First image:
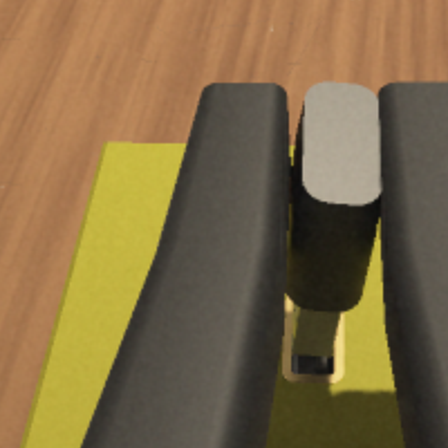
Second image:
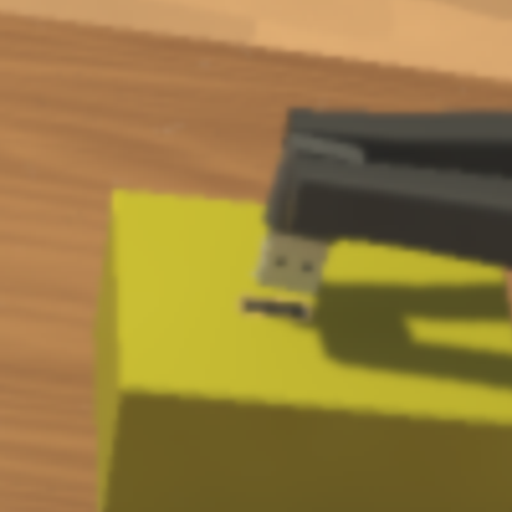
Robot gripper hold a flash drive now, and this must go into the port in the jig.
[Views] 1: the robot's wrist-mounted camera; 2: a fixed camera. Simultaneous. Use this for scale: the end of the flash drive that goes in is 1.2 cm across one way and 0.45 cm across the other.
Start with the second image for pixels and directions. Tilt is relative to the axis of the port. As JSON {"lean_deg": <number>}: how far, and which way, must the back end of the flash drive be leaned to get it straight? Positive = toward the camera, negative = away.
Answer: {"lean_deg": 8}
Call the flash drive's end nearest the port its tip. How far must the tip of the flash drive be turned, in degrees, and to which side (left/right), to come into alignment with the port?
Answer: 6 degrees, right
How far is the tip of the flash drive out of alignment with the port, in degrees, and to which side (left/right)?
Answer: 6 degrees, left
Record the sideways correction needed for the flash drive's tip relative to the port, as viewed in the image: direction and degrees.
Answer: Right, 6°
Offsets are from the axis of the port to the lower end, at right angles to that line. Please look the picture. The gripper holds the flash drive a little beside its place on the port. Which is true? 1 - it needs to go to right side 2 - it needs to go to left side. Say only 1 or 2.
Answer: 2
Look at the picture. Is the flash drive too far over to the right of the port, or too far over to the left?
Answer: right
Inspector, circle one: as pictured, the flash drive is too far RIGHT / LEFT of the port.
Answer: Right
